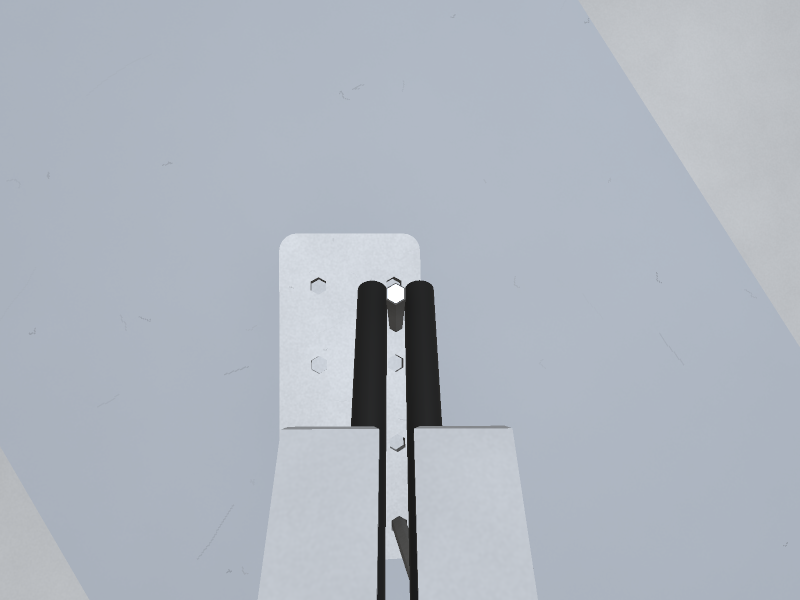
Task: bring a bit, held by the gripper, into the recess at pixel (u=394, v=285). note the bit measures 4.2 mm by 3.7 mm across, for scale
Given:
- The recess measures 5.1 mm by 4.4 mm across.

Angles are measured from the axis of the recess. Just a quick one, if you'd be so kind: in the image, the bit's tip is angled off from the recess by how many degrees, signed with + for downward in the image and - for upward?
+2°
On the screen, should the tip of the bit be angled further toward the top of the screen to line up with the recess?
Yes
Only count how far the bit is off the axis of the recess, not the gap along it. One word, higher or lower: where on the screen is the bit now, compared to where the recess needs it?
lower
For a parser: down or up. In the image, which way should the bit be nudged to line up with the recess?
up
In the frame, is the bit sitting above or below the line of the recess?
Below
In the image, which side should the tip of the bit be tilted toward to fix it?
Left
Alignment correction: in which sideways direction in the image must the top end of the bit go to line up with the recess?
Right
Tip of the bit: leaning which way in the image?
Right
